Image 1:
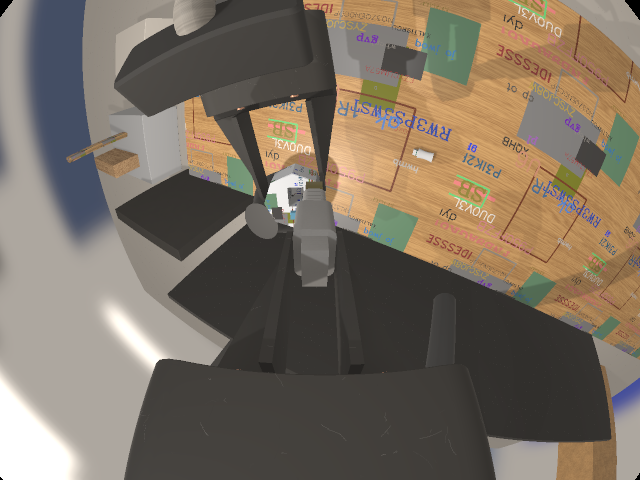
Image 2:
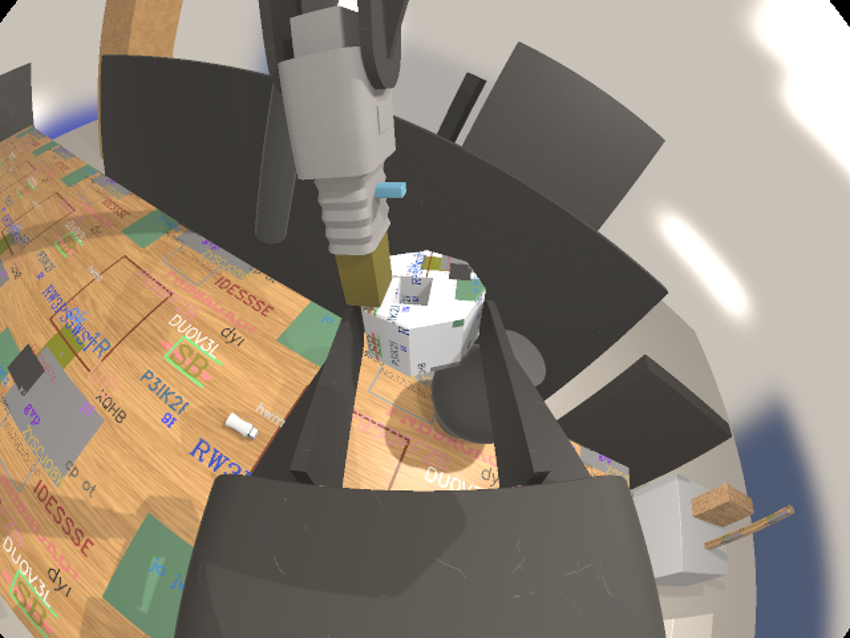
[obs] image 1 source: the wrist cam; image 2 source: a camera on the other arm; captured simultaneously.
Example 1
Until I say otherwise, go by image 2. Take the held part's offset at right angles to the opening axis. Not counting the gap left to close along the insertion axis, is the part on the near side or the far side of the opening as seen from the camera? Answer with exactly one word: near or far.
near
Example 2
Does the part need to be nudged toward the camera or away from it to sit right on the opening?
Away from it
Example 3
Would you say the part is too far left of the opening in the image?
Yes
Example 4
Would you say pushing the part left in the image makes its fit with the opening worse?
Yes
